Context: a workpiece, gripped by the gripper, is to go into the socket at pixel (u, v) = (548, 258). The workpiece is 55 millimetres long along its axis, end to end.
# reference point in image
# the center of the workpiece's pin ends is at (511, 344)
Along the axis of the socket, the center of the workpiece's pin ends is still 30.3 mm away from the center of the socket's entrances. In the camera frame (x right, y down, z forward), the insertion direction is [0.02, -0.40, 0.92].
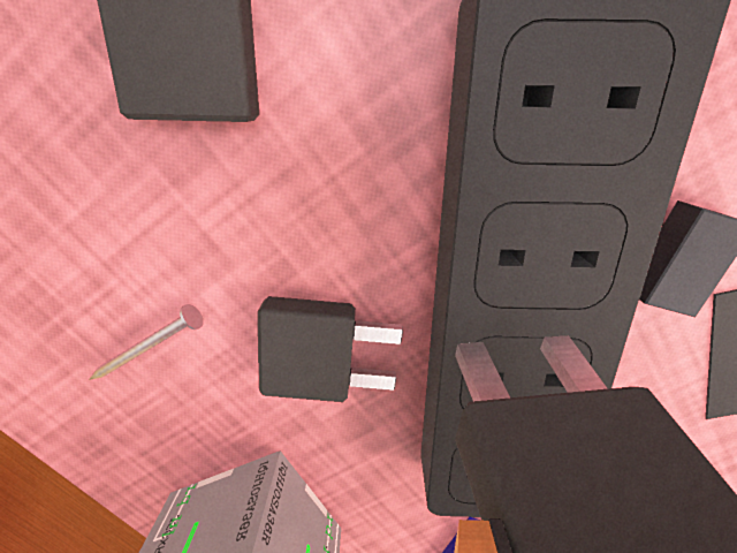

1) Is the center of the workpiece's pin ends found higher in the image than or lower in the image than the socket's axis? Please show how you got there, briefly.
Tip at (511, 344), socket at (548, 258)
Gap along the axis ≈ 30.3 mm
Pushed straight in, it lands at (482, 291)
Its miss has a component of 33.3 px toward the bottom of the picture
Scale that way ≈ 3.02 px/mm
Offset = 33.3 / 3.02 = 11.0 mm
=> Lower
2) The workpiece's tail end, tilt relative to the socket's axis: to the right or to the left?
Right
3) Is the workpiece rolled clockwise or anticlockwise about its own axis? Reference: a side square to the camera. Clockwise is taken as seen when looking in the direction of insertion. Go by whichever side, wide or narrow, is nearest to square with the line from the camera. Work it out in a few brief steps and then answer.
Across its tip, its midline runs from (455, 348) to (564, 339)
Square to the camera, that would run from (459, 368) to (566, 317)
So it's rolled about 32° clockwise
=> Clockwise
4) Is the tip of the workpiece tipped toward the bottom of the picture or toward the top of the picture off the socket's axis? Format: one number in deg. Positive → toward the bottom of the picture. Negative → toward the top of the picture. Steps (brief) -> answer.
Tip at (511, 344)
30 mm back along its center line: (575, 458)
If it were straight, that would be at (561, 435)
The difference has a component of 28.2 px toward the bottom of the picture
At about 4.23 px/mm, that's 28.2 / 4.23 = 6.7 mm
Its tail end leans asin(6.7 / 30) = 13° that way, so its tip points toward the top of the picture
=> -13
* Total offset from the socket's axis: 21.7 mm
